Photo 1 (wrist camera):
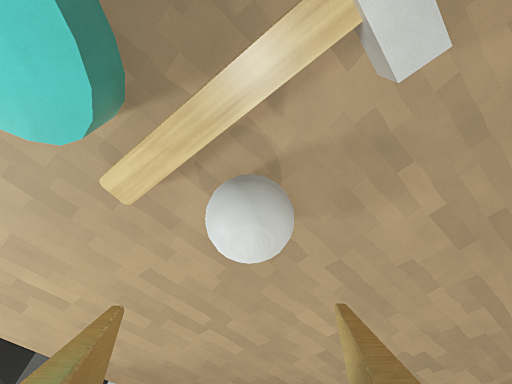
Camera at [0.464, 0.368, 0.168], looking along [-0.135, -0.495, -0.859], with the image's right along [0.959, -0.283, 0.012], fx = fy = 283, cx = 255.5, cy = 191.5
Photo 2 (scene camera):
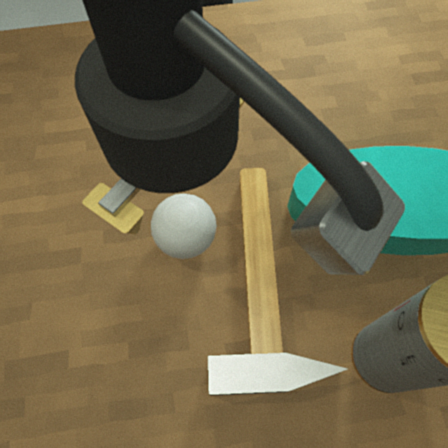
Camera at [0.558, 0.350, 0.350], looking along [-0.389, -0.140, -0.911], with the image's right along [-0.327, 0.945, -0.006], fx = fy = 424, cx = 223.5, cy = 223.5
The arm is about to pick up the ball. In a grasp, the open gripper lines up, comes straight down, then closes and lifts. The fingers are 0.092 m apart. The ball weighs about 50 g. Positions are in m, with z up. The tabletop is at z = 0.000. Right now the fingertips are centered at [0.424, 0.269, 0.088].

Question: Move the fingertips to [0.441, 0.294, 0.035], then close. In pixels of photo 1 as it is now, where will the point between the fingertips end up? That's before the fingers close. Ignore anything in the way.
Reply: [252, 188]

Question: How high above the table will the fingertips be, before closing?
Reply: 0.035 m

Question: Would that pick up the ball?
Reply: No.

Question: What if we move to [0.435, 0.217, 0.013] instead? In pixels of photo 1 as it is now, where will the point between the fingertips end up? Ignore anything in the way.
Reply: [274, 260]

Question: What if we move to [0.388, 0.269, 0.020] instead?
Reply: [186, 228]

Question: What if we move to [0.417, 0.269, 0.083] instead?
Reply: [217, 300]

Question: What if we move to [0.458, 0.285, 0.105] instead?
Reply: [307, 301]
